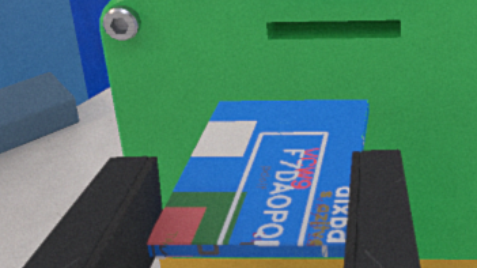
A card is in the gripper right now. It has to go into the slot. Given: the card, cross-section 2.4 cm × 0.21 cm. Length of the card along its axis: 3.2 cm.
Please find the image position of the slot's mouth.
(333, 29)
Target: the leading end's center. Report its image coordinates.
(294, 105)
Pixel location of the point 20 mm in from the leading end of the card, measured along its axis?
(267, 185)
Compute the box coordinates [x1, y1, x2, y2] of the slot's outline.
[266, 19, 401, 39]
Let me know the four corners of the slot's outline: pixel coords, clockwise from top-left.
(266, 22), (400, 19), (401, 37), (267, 39)
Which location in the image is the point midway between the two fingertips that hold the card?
(257, 193)
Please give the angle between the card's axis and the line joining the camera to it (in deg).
33
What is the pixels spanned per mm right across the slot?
5.3
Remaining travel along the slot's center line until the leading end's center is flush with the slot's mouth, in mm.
23.5 mm
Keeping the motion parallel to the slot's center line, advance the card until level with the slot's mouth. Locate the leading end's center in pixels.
(316, 39)
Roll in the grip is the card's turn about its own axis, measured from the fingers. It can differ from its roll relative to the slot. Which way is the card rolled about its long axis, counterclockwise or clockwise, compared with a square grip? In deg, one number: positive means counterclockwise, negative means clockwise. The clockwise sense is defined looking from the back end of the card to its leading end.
+1
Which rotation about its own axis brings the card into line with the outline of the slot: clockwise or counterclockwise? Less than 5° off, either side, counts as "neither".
neither
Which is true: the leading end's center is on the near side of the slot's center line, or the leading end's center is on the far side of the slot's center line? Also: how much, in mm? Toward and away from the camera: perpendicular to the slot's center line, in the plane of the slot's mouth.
3.0 mm to the far side
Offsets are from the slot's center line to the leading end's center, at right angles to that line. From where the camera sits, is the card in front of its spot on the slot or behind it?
behind
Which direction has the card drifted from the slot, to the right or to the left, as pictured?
It has drifted to the left.
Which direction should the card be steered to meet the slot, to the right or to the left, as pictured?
It should be steered to the right.
